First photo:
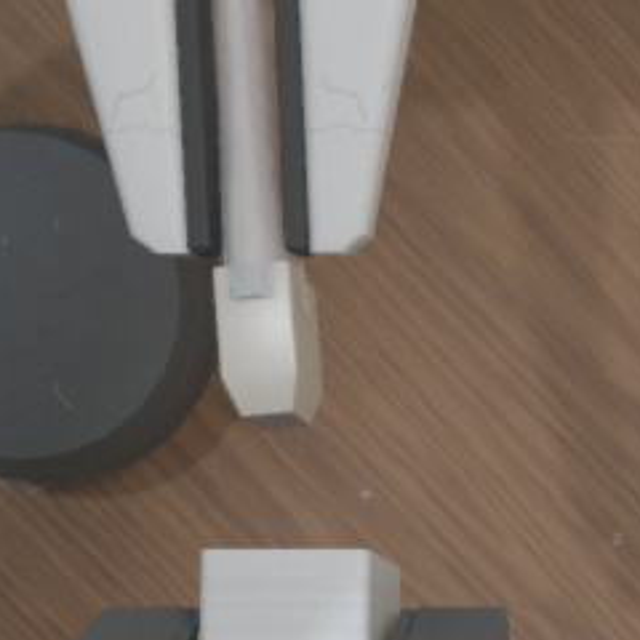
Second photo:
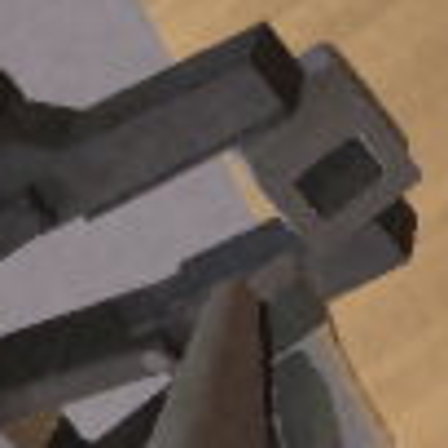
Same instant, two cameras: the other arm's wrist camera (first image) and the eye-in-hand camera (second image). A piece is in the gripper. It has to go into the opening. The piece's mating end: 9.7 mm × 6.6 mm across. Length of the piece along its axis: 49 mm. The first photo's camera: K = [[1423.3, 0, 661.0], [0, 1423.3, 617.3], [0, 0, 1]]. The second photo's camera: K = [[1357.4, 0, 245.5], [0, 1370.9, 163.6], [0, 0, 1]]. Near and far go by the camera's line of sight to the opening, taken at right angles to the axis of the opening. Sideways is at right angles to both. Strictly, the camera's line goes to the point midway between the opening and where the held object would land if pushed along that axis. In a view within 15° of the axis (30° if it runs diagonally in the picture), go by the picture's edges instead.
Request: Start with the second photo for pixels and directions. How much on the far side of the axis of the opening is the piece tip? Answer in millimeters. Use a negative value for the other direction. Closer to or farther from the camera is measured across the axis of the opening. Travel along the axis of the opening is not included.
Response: 3.0

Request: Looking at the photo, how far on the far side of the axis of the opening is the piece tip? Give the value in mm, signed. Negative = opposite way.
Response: 3.0

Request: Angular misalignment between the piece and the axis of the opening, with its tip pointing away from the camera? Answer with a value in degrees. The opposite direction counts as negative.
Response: 5

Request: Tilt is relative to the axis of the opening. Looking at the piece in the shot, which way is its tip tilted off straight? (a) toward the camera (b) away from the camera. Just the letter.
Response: b
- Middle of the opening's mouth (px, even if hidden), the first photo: [306, 559]
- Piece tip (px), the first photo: [276, 421]
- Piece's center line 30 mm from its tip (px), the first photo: [251, 91]
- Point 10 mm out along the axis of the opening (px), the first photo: [307, 459]
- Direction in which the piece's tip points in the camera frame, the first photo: [0.09, 0.99, -0.05]
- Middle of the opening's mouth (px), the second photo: [340, 178]
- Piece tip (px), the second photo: [272, 281]
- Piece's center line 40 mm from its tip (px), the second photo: [325, 423]
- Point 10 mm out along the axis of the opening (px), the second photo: [358, 205]
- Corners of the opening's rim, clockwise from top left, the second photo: [291, 182], [355, 132], [388, 174], [325, 223]
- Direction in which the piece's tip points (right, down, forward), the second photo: [-0.12, -0.28, 0.95]
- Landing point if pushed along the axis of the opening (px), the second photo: [257, 247]
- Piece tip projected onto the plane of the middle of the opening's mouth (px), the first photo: [274, 542]
